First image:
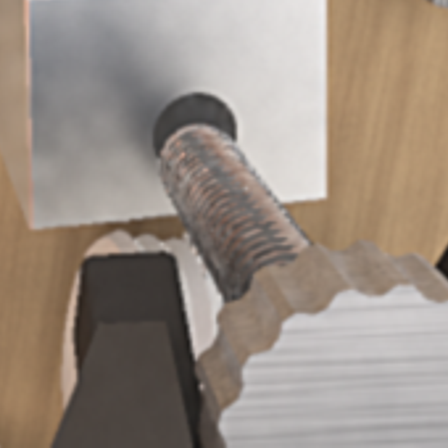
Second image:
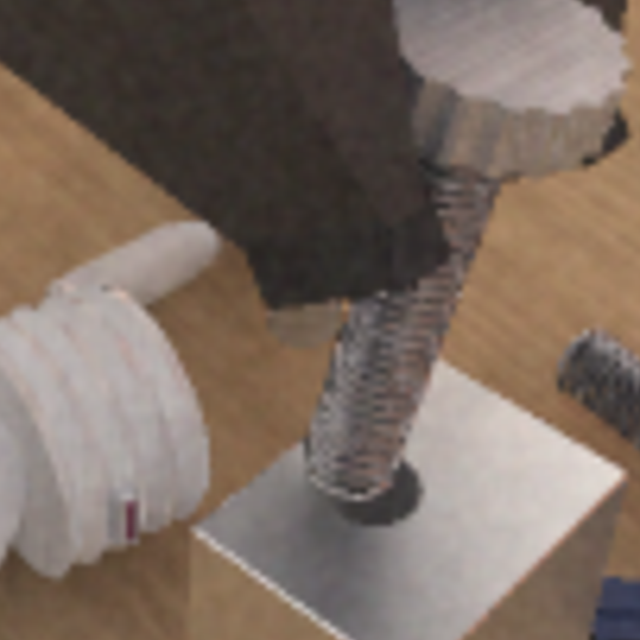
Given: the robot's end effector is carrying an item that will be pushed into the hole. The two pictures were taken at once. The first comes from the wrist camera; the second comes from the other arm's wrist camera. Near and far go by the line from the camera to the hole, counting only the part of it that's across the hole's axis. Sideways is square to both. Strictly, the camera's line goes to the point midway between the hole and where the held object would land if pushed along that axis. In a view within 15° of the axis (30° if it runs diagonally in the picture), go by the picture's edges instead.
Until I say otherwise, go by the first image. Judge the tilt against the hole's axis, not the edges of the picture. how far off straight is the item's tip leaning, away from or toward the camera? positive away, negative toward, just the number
+9°
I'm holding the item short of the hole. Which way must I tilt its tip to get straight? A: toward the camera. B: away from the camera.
A
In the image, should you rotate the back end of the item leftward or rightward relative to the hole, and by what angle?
Rightward, 2°
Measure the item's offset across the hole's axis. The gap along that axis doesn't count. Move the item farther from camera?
No
